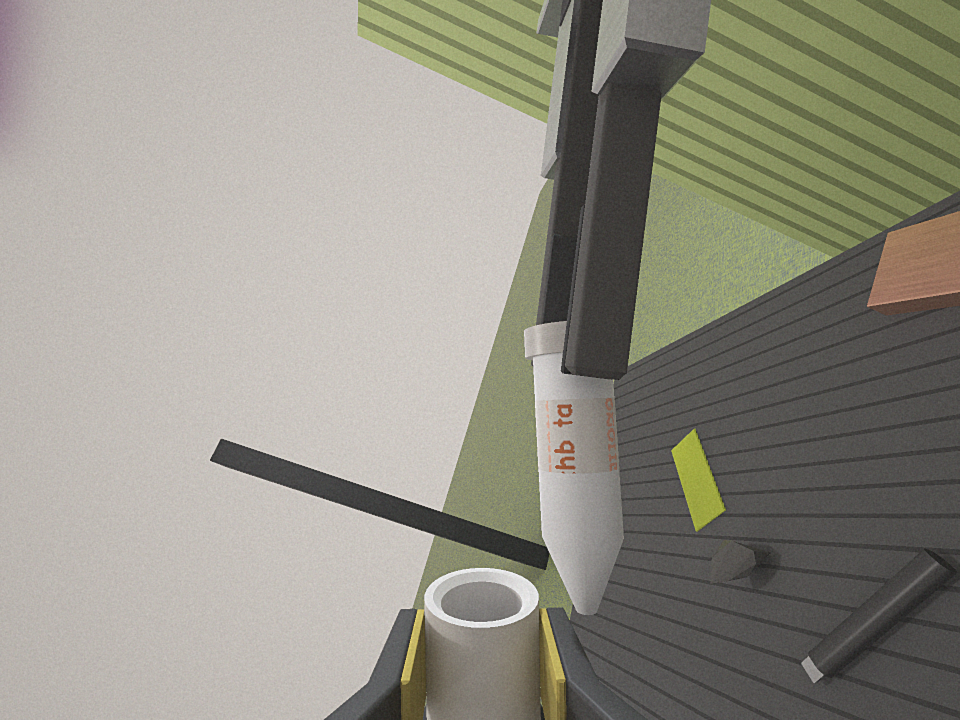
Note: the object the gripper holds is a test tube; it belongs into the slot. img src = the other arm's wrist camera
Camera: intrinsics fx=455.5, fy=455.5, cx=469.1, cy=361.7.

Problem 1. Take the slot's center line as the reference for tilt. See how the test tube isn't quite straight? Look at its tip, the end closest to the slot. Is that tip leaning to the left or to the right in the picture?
Right
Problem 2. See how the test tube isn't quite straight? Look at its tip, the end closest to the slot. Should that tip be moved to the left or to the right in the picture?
Left
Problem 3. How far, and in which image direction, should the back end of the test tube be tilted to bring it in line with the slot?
2° to the right
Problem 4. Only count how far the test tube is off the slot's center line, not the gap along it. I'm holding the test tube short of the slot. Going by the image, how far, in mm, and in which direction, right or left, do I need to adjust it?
25.1 mm, left
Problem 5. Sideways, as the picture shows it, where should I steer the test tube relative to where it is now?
Further left
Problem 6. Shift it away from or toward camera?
Away
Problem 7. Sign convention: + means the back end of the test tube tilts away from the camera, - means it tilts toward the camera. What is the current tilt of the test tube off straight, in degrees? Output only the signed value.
+6
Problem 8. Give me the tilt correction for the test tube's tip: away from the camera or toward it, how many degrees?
Away from the camera, 6°
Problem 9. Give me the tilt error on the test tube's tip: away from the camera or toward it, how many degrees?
Toward the camera, 6°
